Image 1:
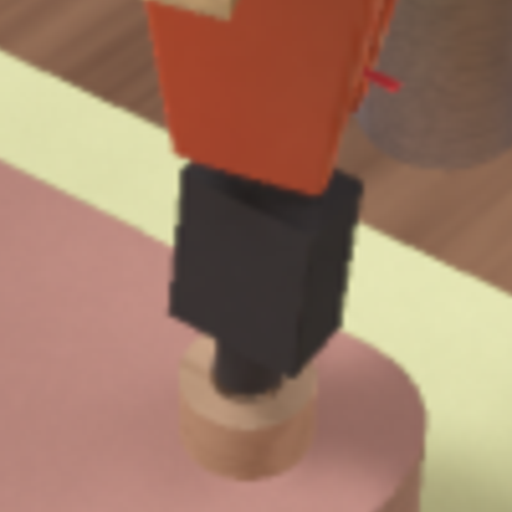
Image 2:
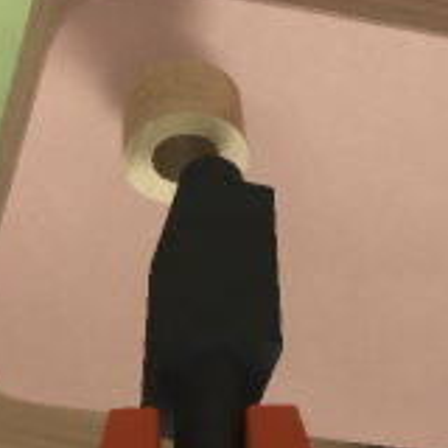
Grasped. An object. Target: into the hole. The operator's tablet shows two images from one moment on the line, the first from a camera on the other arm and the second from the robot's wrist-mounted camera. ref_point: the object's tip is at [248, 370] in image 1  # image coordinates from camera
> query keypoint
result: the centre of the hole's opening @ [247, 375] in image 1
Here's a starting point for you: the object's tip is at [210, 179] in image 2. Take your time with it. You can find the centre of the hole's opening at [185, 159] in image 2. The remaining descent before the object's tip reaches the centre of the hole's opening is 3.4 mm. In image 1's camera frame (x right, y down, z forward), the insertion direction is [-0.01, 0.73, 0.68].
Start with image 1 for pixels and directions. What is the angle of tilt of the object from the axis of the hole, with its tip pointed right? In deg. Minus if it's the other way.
-5

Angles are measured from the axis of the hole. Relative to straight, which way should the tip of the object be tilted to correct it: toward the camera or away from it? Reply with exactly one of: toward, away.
away
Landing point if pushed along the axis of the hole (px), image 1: [248, 395]
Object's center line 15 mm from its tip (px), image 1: [263, 248]
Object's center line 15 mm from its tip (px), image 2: [209, 306]

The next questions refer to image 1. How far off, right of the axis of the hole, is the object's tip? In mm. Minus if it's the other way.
0.1
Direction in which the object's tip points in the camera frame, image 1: [-0.09, 0.77, 0.63]

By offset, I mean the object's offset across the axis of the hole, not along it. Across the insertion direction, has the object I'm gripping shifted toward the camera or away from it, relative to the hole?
It has shifted toward the camera.

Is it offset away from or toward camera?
Toward
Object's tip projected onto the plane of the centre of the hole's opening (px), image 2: [208, 152]
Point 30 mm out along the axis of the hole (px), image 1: [249, 135]

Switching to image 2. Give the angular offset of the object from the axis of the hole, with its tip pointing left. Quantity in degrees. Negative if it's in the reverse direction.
-4

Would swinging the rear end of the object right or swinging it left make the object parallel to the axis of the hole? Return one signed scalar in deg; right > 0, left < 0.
4
